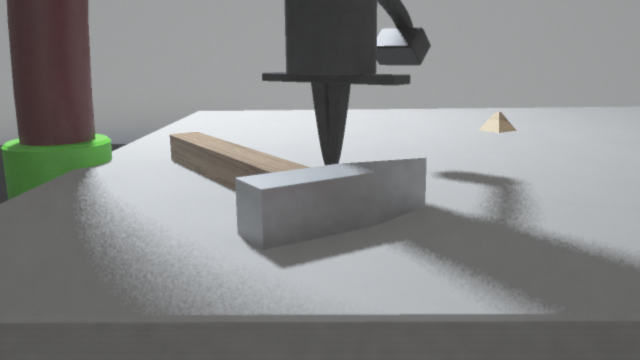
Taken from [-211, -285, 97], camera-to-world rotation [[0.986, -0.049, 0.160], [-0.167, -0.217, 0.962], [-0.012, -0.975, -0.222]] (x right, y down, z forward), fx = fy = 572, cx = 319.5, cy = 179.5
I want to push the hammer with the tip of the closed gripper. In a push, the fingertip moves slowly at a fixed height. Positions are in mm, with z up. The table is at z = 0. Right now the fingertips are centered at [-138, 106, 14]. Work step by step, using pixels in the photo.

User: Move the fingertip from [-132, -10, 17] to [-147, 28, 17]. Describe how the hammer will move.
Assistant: Center of mass: [314, 194]
Path: [385, 206] to [340, 190]
Looking along the push, its line passes 11 mm right of the center of mass.
Pushing on the right turns it counterclockwise.
Answer: It slides, and turns counterclockwise by about 15° (seen from above).
